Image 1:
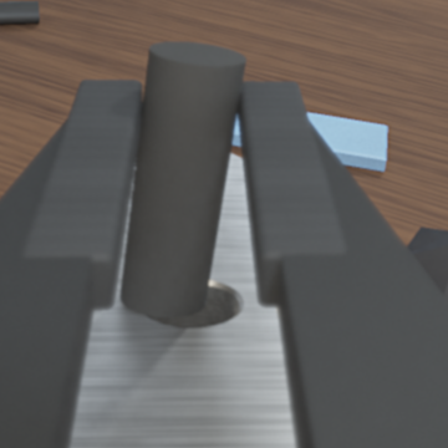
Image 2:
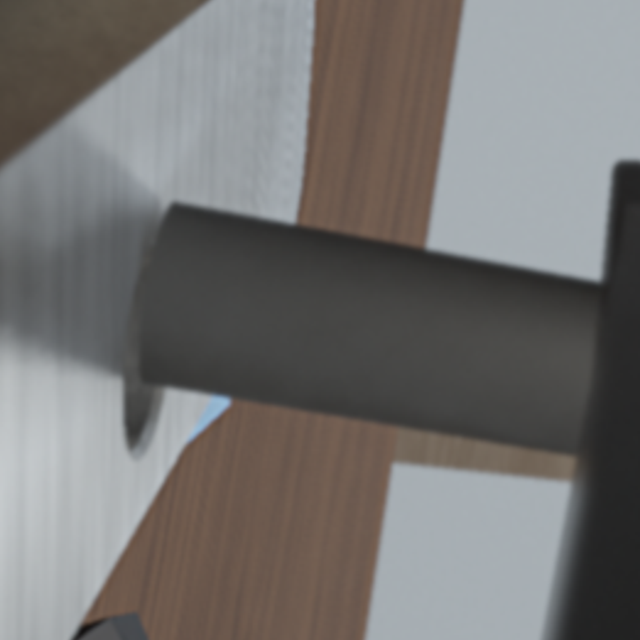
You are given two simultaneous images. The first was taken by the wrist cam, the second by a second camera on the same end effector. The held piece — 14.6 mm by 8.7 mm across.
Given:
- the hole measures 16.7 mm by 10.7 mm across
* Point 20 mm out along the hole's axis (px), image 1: [199, 201]
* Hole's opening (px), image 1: [191, 302]
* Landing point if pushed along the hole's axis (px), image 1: [163, 302]
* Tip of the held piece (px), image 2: [159, 293]
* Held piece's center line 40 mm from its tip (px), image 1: [193, 85]
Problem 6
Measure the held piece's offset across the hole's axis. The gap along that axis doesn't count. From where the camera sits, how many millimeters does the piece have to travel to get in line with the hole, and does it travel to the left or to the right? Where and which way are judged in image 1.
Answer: 4.8 mm, to the right
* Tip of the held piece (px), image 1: [163, 299]
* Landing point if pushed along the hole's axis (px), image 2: [151, 292]
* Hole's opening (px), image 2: [149, 349]
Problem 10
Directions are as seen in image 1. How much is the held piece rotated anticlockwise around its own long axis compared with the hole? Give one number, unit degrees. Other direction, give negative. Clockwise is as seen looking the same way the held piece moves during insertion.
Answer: -1.1
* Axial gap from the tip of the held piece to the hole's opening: 0.6 mm
